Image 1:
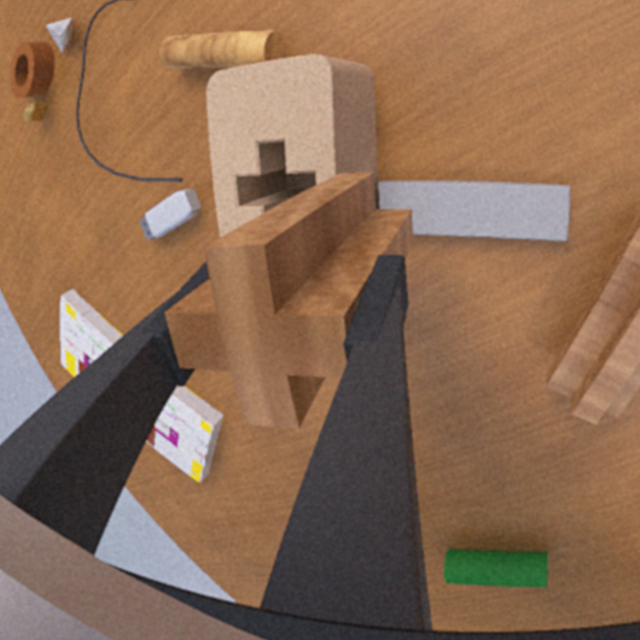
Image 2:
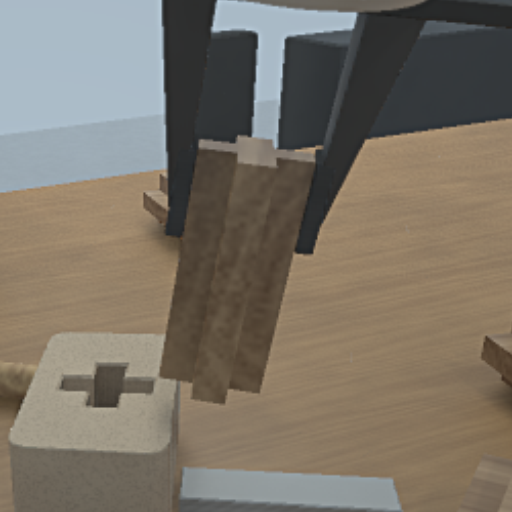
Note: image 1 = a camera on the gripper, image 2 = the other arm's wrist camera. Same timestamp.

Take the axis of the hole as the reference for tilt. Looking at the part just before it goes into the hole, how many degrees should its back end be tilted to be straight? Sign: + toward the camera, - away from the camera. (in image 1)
-7°
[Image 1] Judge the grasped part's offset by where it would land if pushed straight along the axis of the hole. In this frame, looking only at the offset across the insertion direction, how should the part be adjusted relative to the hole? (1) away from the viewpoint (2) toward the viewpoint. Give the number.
1
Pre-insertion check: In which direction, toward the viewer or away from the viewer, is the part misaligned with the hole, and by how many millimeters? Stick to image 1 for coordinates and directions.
Toward the viewer, 32.0 mm
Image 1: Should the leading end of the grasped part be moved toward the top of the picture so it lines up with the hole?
Yes
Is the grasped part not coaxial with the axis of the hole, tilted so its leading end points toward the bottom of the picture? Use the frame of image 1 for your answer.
No
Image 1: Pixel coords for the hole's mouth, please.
(273, 190)
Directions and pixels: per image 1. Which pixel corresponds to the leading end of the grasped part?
(359, 226)
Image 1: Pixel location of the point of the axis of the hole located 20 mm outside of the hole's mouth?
(242, 201)
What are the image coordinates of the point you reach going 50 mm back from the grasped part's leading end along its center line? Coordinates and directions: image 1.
(308, 280)
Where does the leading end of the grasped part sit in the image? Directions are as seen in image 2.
(208, 378)
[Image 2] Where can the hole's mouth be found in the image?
(106, 383)
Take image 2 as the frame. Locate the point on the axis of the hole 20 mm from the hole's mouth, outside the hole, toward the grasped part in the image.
(105, 336)
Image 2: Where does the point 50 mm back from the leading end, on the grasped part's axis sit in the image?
(236, 245)
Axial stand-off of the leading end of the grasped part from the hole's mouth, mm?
9.6 mm
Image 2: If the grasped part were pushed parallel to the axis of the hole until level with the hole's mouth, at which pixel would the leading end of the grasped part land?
(207, 401)
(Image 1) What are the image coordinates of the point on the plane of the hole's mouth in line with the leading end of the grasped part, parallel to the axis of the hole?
(369, 220)
